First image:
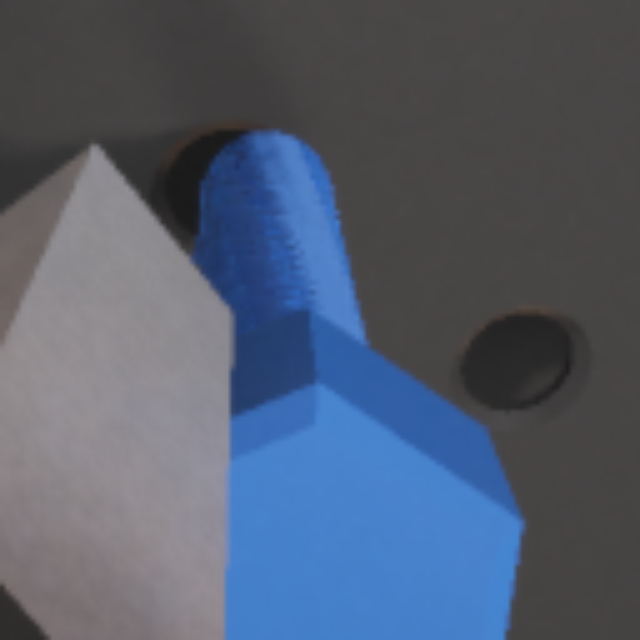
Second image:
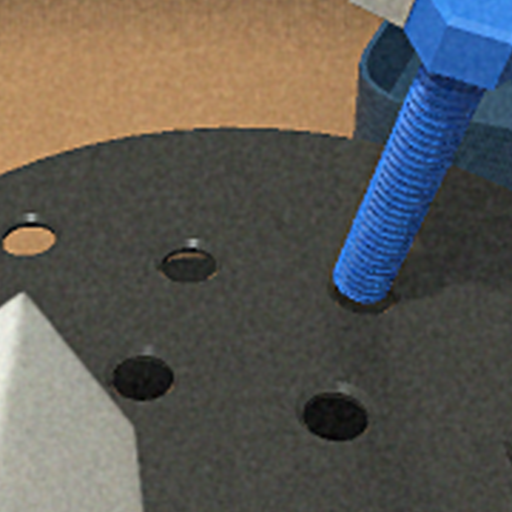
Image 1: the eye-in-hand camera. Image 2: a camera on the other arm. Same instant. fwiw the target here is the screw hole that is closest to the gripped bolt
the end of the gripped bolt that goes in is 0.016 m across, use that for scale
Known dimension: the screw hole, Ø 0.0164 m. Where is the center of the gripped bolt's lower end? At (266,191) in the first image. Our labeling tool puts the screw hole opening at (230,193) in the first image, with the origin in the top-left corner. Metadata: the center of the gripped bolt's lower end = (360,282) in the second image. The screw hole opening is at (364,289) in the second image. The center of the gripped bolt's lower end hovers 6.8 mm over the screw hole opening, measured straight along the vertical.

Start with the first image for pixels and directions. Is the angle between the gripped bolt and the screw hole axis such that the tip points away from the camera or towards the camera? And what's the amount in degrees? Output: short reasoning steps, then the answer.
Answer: Tip at (266,191)
50 mm back along its center line: (274,337)
If it were straight, that would be at (348,435)
The difference has a component of 106.0 px towards the camera
At about 9.25 px/mm, that's 106.0 / 9.25 = 11.5 mm
Its rear end leans asin(11.5 / 50) = 13° that way, so its tip points away from the camera
Answer: away, 13°
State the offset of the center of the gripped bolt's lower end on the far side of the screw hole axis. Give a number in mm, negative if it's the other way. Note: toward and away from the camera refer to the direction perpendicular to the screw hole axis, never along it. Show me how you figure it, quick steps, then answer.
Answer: The first image: tip at (266,191), screw hole at (230,193)
The second image: tip at (360,282), screw hole at (364,289)
Let g be the gap along the axis, d the offset away from the first image's camera, and s the offset to the right in the first image
s ≈ 4.3 mm
In the first image it looks 0.9 mm out along the axis: 0.46 g + 0.89 d - 0.02 s = 0.9
In the second image it looks 1.9 mm out along the axis: 0.75 g + 0.45 d - 0.49 s = 1.9
Solving: g = 6.8 mm, d = -2.4 mm
Answer: -2.4
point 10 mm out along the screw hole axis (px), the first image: (241,230)
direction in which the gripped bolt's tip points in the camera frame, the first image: [0.00, -0.21, 0.98]
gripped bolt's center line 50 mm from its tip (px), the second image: (419,151)
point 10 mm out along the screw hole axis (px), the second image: (366,262)
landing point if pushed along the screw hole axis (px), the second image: (358,300)
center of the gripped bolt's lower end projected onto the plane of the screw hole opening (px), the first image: (258,167)
